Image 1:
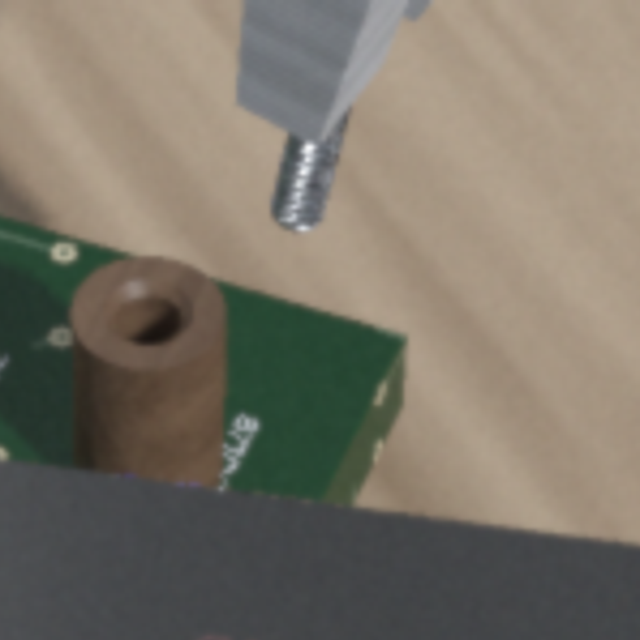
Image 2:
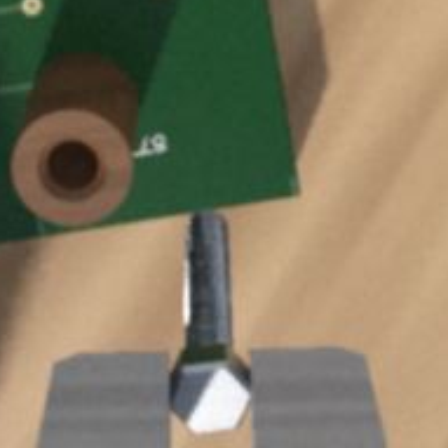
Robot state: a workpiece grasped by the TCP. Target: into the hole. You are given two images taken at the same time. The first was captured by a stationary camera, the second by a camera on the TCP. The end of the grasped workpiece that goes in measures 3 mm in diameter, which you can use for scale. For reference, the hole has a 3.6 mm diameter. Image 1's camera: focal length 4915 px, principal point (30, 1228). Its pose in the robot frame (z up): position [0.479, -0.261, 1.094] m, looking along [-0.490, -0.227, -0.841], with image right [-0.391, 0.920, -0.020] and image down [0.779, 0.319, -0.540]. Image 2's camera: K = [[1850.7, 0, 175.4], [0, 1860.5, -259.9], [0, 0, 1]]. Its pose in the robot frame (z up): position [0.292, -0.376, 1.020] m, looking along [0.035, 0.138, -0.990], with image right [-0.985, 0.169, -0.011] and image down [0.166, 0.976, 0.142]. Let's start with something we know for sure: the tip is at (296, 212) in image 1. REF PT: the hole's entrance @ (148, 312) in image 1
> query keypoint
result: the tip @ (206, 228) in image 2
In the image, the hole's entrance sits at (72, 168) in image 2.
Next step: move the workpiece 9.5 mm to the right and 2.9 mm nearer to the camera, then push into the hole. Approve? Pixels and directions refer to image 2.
Not yet. That move goes the wrong way. Swing the workpiece's back end 9° nearer to the camera, pivoting on its tip. Shift the workpiece 9.5 mm to the left and 2.9 mm nearer to the camera. Then guide it straight in.
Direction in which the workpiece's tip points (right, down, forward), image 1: [-0.11, 0.47, 0.88]
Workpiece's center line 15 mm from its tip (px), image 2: (209, 363)
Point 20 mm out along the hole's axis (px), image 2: (49, 296)
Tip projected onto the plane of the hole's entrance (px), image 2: (206, 219)
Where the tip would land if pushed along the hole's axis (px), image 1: (295, 231)
